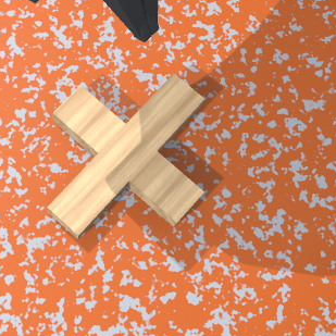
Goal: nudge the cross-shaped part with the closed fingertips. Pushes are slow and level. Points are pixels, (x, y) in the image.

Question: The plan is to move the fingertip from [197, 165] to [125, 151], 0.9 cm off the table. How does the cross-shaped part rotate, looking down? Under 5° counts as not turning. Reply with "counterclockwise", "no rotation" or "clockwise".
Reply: no rotation
